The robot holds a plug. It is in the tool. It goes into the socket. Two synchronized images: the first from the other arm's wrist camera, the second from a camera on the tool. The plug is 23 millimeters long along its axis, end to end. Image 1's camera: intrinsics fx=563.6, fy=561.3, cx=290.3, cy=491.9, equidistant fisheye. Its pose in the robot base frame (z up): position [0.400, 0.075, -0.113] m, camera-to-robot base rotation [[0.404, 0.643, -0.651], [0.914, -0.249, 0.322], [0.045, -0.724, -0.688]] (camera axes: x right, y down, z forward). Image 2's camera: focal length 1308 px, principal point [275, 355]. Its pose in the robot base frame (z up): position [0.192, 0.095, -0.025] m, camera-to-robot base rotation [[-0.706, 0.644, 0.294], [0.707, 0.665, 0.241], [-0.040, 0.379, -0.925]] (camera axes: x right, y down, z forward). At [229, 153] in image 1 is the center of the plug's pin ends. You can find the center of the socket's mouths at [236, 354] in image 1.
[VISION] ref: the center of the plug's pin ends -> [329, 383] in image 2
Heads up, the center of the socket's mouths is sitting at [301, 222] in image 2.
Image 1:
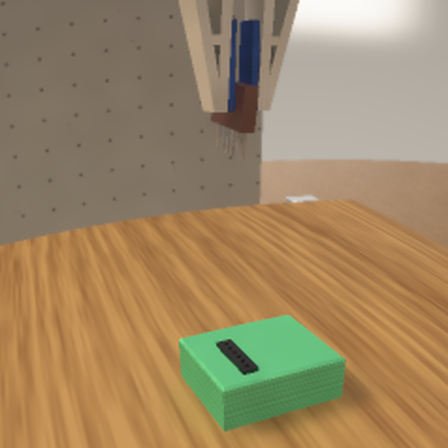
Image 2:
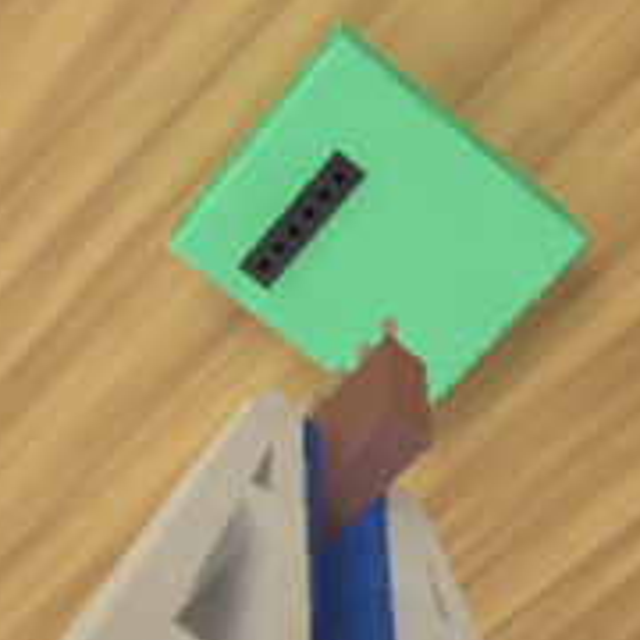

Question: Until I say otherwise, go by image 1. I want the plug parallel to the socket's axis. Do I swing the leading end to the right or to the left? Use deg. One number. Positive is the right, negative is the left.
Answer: 3

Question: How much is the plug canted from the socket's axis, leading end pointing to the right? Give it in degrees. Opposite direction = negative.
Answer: -3

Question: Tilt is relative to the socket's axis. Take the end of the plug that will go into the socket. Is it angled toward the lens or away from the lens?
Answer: Away from the lens

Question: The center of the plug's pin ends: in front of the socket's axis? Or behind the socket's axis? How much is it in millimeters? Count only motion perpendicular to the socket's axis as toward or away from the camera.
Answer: Behind, 5.9 mm

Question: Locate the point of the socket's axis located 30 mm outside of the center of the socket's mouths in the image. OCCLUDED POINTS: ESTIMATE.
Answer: [236, 276]

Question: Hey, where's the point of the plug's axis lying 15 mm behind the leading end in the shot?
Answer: [233, 108]

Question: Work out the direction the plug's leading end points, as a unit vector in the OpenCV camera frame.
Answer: [-0.11, 0.68, 0.72]

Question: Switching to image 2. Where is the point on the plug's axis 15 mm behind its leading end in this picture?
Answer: [325, 463]

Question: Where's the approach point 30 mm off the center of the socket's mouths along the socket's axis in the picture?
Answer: [296, 289]

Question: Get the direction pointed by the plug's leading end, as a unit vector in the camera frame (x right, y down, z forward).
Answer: [0.07, -0.45, 0.89]

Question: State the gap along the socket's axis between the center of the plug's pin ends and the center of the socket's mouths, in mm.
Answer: 70.2 mm

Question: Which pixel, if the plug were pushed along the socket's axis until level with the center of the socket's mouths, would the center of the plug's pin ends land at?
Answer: [330, 193]

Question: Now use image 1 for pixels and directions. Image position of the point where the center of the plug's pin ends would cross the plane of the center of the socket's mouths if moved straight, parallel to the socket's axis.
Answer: [230, 346]

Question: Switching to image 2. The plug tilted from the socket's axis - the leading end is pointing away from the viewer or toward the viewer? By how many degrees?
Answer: Toward, 5°
